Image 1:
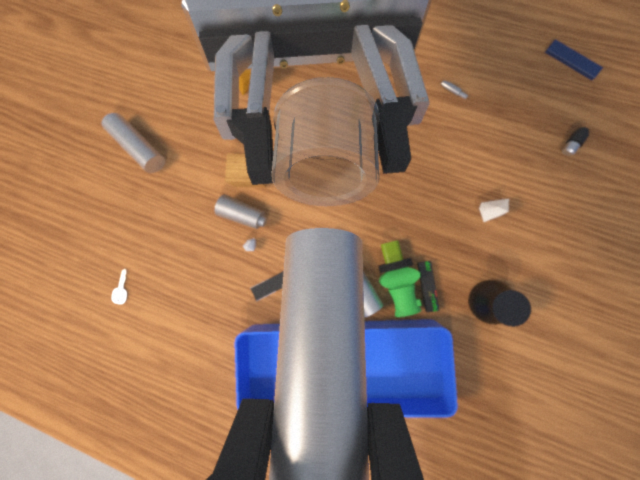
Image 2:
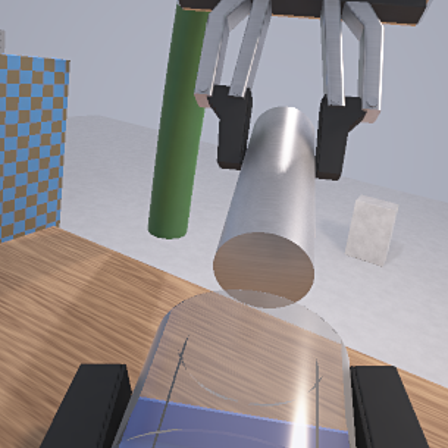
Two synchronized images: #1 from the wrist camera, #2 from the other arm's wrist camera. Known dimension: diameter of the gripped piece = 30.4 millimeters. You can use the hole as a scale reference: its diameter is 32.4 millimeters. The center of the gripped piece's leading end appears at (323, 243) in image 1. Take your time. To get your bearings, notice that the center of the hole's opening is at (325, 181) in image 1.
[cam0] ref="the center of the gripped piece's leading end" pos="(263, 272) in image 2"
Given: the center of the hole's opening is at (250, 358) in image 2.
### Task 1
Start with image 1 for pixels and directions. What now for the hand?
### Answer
It's lined up and straight, so slide it straight in.
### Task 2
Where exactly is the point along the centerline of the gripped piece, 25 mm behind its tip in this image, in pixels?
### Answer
(322, 306)
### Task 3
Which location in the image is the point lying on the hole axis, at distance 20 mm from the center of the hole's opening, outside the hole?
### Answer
(324, 223)
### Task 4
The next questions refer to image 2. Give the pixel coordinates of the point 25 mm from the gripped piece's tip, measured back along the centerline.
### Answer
(270, 220)
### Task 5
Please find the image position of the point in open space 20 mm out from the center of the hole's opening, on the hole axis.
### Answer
(259, 294)
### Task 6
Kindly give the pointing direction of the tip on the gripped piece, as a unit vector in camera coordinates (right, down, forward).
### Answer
[-0.13, 0.47, -0.87]
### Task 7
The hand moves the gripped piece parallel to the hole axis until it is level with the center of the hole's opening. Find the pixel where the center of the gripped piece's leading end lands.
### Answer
(250, 358)
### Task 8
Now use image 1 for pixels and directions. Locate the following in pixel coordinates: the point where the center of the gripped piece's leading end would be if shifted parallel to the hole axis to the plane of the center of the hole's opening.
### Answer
(325, 181)
